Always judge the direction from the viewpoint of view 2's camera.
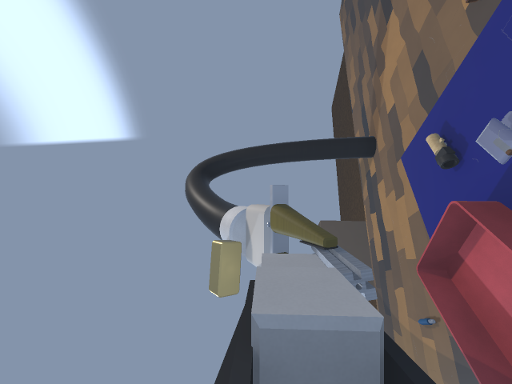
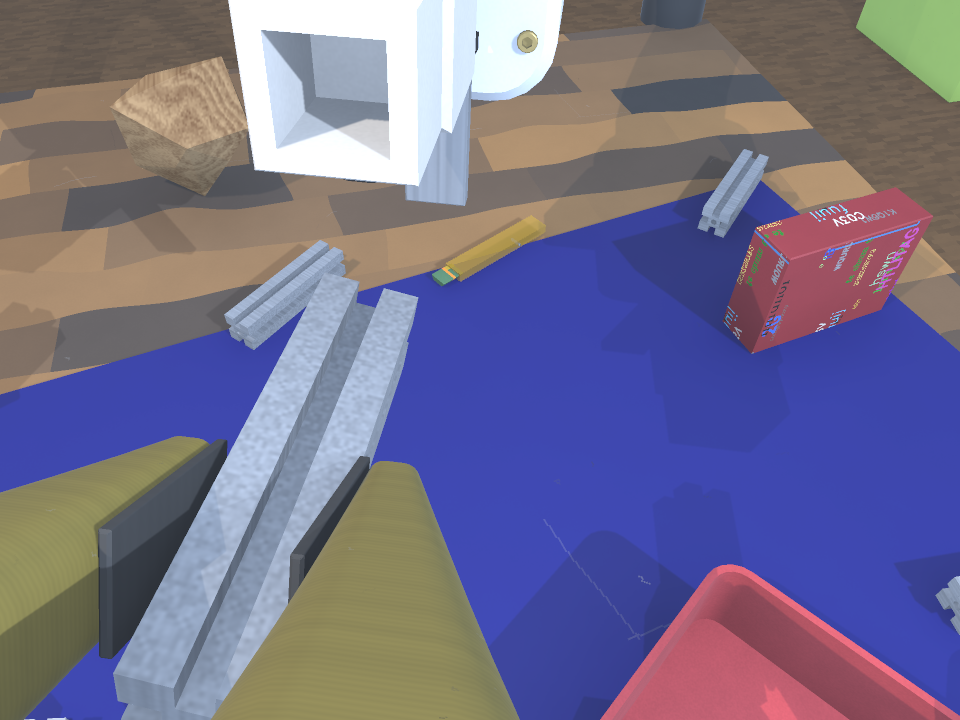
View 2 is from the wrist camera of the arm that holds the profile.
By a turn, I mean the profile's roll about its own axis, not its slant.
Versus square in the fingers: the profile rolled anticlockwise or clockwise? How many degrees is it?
10° clockwise
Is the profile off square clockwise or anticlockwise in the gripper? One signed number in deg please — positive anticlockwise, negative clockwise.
-10
